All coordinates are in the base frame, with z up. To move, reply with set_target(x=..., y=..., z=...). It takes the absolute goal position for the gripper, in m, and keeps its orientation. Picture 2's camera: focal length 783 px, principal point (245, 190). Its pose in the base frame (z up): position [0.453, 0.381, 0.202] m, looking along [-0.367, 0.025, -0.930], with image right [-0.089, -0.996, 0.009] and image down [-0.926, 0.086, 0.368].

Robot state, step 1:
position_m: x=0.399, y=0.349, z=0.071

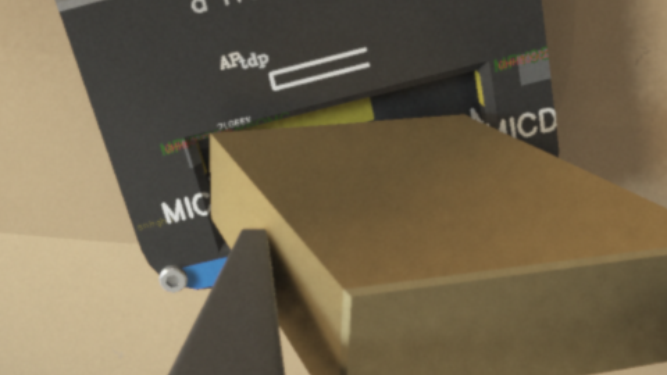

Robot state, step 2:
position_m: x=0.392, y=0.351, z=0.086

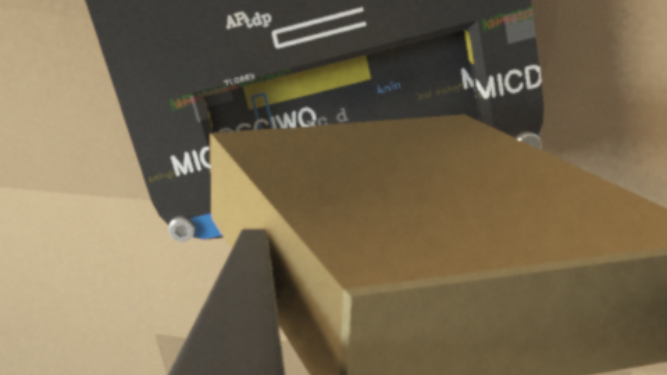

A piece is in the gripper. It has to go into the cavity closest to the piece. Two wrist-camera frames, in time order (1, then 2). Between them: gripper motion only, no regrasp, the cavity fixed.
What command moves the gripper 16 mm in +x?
set_target(x=0.408, y=0.351, z=0.086)
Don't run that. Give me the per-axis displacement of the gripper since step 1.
x=-0.007, y=0.002, z=0.015
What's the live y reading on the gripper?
0.351 m
